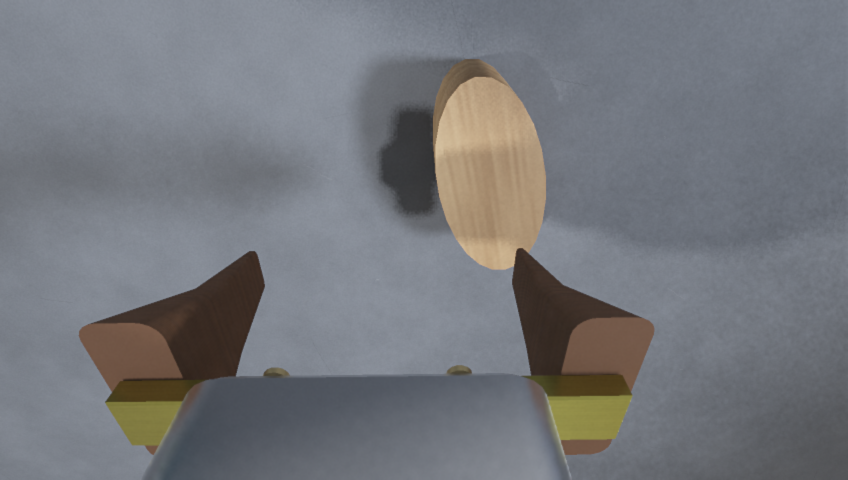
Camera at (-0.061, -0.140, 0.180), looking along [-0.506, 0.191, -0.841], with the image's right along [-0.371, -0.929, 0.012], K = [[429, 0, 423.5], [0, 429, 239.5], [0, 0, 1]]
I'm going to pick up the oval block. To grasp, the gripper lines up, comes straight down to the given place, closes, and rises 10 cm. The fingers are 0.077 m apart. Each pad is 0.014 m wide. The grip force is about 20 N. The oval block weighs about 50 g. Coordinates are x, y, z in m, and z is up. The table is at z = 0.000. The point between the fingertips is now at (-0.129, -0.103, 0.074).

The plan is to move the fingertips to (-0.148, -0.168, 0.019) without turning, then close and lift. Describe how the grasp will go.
A finger hits the oval block on the way in.

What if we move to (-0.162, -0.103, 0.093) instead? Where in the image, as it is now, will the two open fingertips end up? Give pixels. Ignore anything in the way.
(302, 386) and (554, 383)

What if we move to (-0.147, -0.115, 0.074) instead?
(323, 297) and (564, 294)
